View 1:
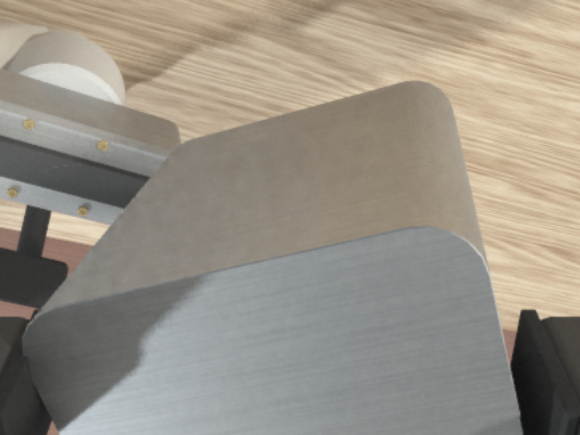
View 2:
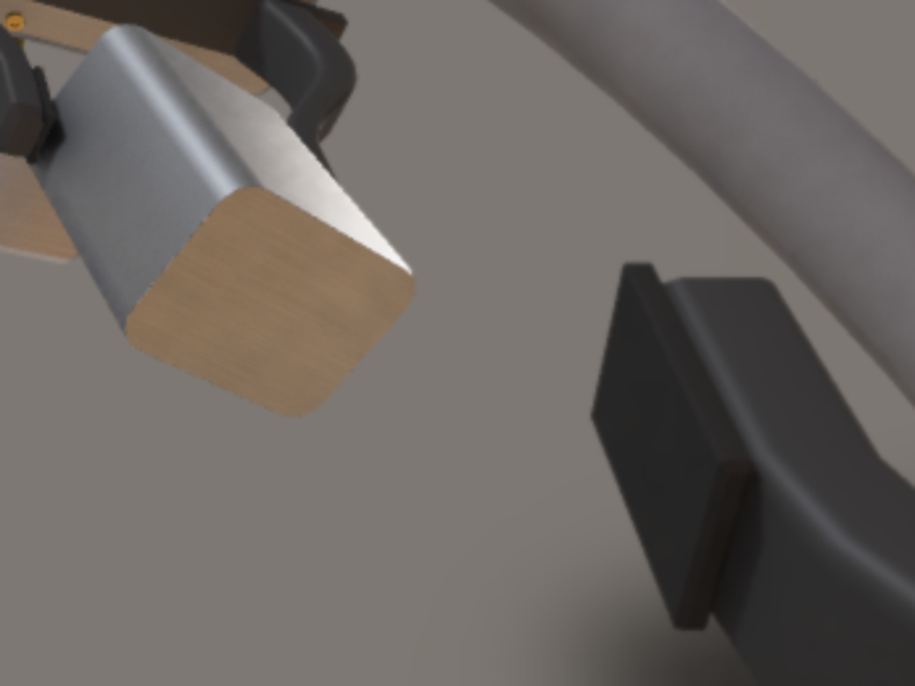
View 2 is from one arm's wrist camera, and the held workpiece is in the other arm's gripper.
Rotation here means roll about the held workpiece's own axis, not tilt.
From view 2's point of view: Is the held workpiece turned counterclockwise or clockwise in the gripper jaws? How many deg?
17° clockwise
